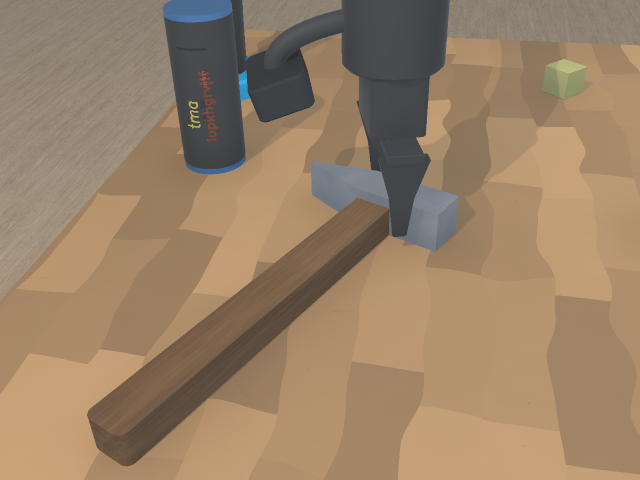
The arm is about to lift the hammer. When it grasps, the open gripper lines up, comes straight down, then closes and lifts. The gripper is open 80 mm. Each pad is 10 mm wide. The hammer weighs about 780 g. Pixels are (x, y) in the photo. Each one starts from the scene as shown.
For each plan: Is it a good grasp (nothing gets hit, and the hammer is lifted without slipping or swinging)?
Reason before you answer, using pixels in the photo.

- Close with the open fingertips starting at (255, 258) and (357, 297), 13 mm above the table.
Way in: clear.
The fingers overlap it by 10 mm from their tips.
Width at the pads: 27 mm
Once gripped, the pads press on it head-on.
Weight: about 780 g
Center of mass: (376, 215), 87 mm horizontally from the middle of where it's gripped
That's more twist than the pads can resist.
Answer: No.

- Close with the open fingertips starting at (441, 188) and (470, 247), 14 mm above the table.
Way in: clear.
The fingers overlap it by 17 mm from their tips.
They meet a corner or a slope.
That's too steep for friction to hold.
Answer: No.
